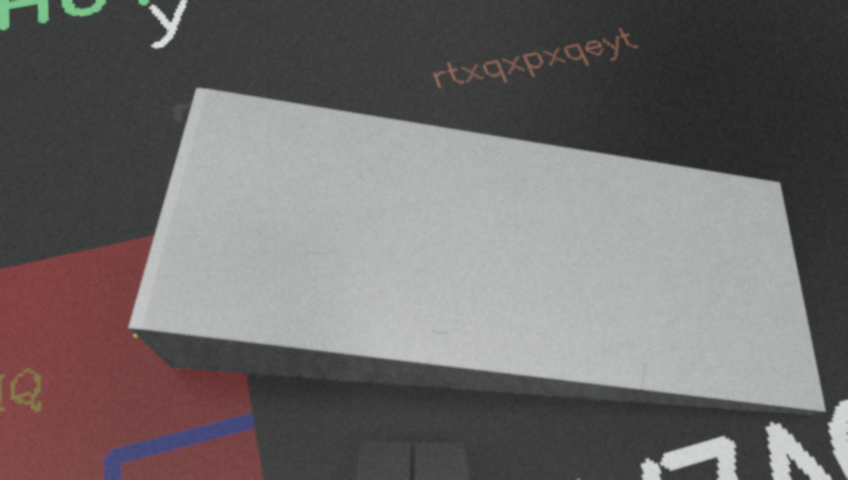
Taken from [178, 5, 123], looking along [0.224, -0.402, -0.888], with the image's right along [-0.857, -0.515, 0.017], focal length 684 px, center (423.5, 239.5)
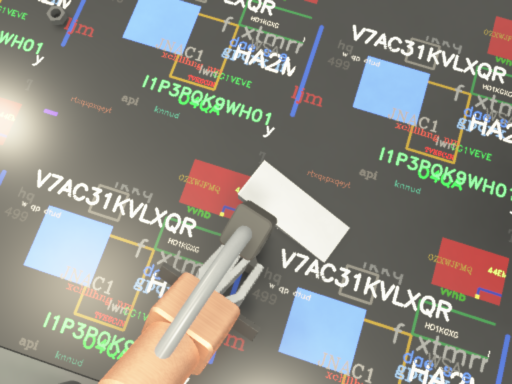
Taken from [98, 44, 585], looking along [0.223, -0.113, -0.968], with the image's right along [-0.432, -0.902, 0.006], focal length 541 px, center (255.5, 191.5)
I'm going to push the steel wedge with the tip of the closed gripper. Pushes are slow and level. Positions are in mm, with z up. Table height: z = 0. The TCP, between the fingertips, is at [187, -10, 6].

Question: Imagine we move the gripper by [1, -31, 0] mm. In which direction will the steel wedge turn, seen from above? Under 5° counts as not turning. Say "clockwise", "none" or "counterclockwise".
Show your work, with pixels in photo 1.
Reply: The push goes from [412, 470] to [496, 316].
In photo 1, it goes mostly up.
The center of mass is at [420, 250]. Projected to the push's height, it's at [419, 254].
The push's line passes right of the center of mass.
Pushing up, right of the center of mass, turns it counterclockwise.
Answer: counterclockwise

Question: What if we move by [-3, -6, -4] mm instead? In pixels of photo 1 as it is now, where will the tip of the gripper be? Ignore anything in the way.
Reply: [443, 452]
